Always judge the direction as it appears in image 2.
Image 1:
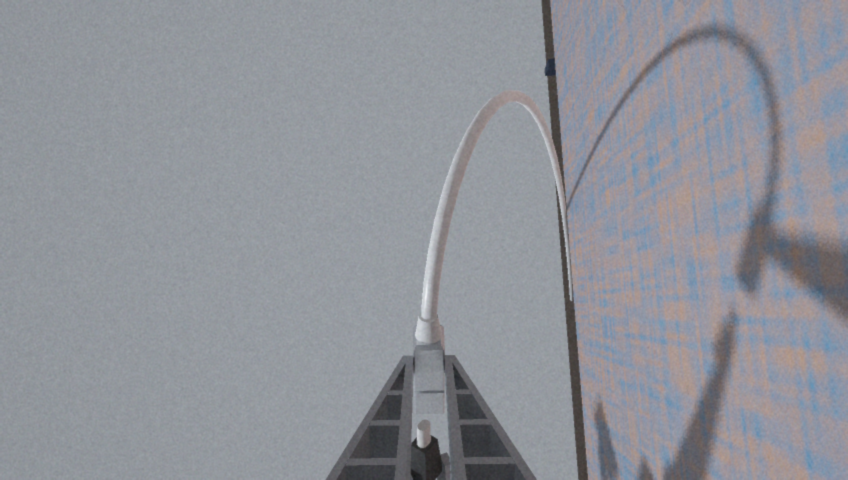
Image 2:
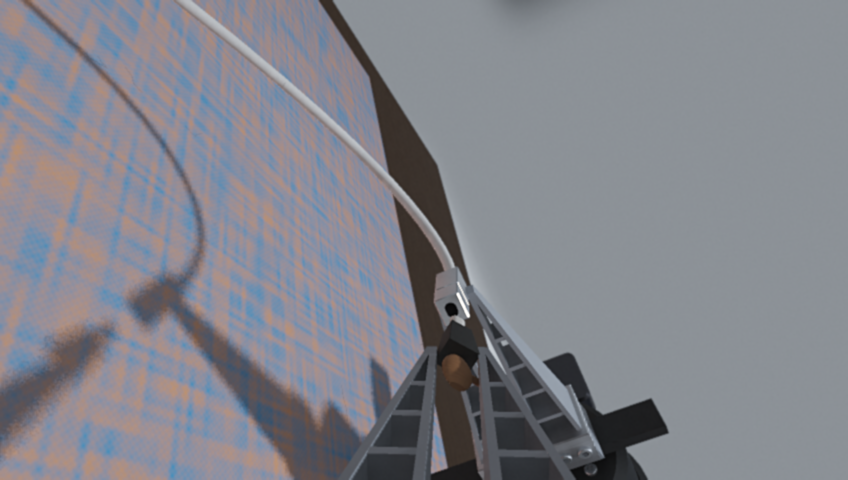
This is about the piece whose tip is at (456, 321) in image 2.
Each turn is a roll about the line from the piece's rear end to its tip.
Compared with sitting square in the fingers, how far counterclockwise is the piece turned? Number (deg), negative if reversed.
-30
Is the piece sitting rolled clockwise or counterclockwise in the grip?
Clockwise
